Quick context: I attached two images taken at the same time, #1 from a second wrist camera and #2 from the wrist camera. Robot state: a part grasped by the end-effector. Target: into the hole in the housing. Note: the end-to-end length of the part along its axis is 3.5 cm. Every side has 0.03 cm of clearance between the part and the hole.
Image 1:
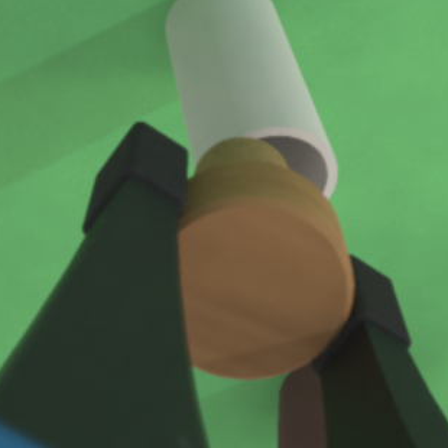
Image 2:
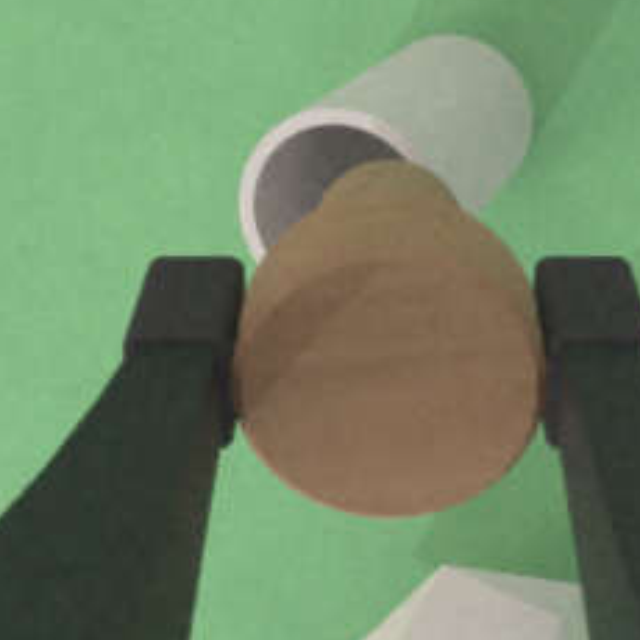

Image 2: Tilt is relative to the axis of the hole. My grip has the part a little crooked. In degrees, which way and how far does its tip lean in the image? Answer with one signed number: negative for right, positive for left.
16°
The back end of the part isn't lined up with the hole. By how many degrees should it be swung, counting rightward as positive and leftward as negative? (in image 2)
-16°
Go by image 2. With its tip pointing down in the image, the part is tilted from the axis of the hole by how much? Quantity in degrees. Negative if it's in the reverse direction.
-8
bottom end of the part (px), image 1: (241, 181)
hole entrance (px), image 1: (269, 183)
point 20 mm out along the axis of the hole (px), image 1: (294, 265)
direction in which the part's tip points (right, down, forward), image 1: [-0.03, -0.32, 0.95]
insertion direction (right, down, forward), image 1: [-0.18, -0.56, 0.81]
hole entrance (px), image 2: (339, 213)
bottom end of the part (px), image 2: (389, 228)
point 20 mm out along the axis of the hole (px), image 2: (278, 266)
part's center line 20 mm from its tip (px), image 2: (389, 312)
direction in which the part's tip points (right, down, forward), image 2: [0.00, -0.41, 0.91]
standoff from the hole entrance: 3.5 mm
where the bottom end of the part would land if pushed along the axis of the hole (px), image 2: (398, 219)
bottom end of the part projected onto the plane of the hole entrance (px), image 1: (238, 168)
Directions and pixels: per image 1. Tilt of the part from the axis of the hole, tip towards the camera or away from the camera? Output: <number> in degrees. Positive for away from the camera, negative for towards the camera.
17
